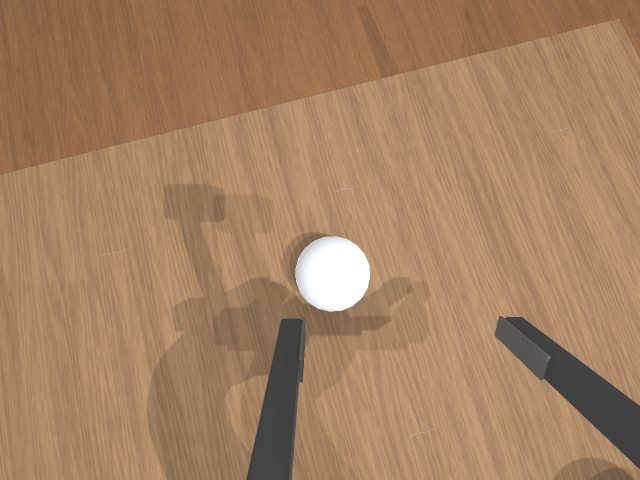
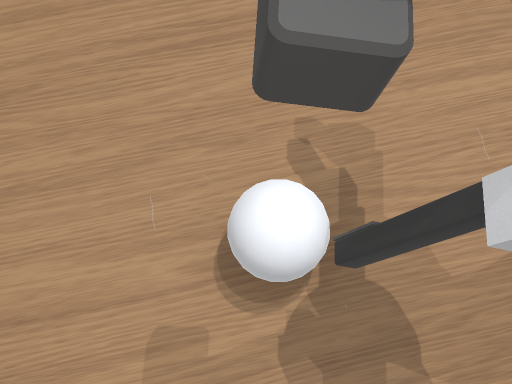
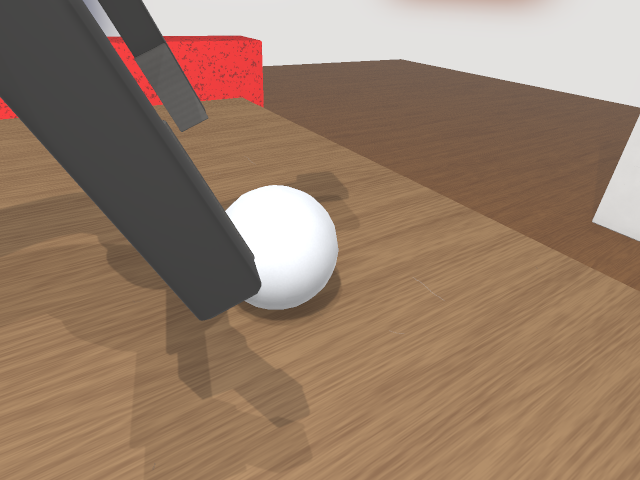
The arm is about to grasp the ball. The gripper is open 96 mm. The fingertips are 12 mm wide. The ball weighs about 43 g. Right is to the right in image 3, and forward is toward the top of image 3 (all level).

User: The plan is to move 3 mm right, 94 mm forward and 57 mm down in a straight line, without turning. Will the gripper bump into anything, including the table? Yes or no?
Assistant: Yes
